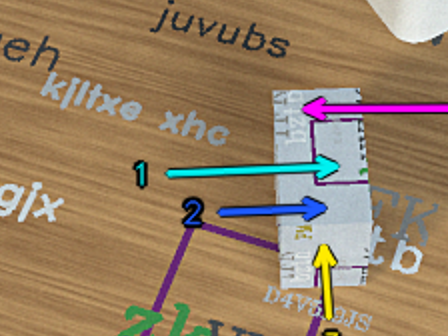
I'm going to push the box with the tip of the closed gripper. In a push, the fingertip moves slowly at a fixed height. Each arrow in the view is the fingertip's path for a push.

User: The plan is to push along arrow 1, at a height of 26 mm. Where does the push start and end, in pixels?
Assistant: From (169, 173) to (334, 166)

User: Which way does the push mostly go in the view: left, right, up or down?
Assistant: right

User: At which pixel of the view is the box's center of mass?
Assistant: (320, 189)

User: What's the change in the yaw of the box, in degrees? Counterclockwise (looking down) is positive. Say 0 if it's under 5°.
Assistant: -50
